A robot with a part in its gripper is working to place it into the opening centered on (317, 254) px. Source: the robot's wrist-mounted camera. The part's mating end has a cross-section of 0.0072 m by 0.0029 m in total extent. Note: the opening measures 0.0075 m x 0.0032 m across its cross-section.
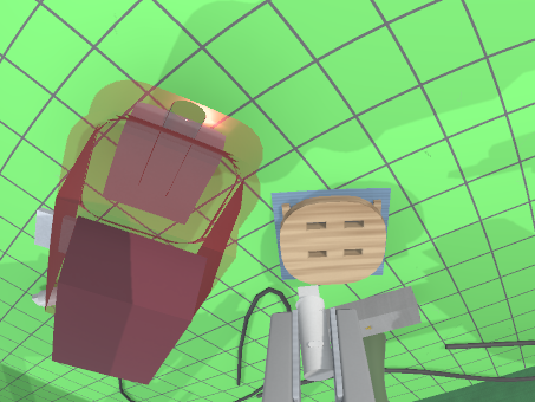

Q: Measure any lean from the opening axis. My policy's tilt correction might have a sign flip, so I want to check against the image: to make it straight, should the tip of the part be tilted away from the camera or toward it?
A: The tip should be tilted away from the camera.
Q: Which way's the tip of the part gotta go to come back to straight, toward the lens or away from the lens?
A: Away
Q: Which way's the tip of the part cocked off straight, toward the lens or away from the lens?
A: Toward
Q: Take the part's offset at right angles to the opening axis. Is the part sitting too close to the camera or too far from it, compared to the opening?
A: Too close
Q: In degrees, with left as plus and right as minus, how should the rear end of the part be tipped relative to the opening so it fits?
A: +4°
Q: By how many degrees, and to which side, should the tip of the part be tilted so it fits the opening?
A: 4° to the right
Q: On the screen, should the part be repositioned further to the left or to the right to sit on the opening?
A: It should be repositioned further to the right.
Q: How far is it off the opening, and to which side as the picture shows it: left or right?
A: 4.5 mm to the left
